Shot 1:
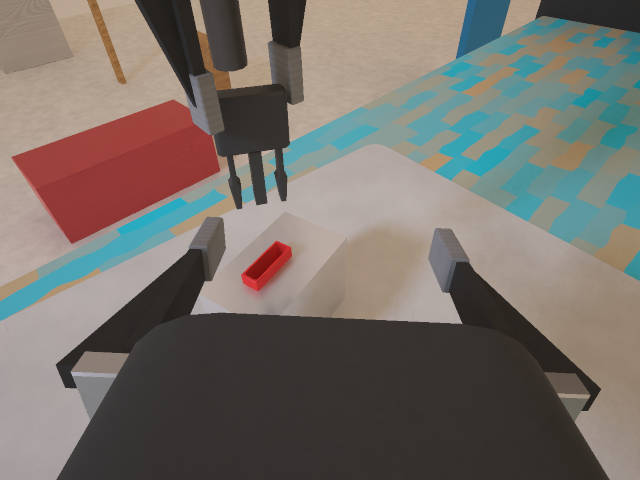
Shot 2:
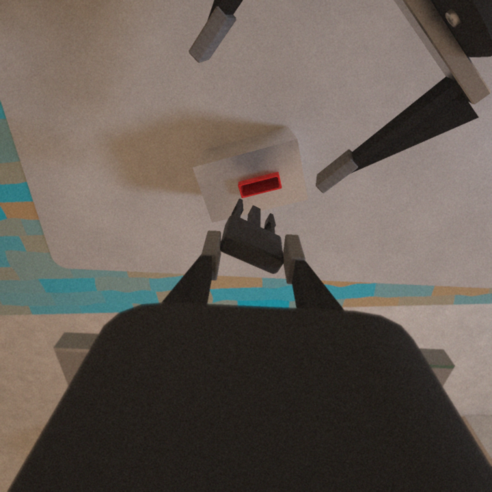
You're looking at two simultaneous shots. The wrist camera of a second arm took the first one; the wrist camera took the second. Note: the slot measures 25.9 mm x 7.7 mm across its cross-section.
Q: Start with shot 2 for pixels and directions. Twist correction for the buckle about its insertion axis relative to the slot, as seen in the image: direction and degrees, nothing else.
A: counterclockwise 41°
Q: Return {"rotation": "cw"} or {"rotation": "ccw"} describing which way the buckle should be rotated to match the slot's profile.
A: {"rotation": "ccw"}
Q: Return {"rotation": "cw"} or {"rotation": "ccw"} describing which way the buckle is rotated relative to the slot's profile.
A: {"rotation": "cw"}
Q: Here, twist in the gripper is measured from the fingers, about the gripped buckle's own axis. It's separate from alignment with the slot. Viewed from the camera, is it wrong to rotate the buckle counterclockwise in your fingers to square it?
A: No
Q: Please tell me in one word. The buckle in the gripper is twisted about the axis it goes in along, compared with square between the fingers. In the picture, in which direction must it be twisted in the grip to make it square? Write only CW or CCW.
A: CCW
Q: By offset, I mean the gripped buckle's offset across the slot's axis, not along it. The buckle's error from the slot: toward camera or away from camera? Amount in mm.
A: Away from camera, 3.3 mm.
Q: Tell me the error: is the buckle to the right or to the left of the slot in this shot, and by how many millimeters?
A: To the left, 4.3 millimeters
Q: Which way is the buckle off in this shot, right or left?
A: It's off to the left.
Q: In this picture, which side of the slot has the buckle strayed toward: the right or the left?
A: It has strayed toward the left.
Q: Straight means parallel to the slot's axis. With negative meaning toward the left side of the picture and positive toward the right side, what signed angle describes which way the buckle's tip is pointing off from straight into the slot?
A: +2°
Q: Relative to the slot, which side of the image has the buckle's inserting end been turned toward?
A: Right
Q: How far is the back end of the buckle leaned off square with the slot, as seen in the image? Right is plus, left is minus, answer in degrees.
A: -2°
